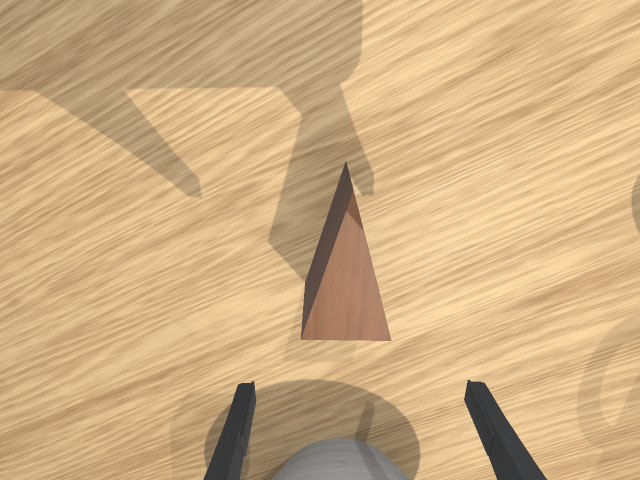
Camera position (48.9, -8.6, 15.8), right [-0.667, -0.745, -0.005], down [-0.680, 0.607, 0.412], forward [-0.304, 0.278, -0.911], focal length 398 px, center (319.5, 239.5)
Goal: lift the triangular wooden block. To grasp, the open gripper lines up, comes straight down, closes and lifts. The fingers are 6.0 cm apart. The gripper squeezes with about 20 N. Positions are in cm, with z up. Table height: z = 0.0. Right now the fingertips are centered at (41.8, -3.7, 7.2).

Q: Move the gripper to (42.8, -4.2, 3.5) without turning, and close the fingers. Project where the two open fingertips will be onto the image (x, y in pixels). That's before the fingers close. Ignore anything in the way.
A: (258, 290) and (426, 288)

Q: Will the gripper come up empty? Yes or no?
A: No
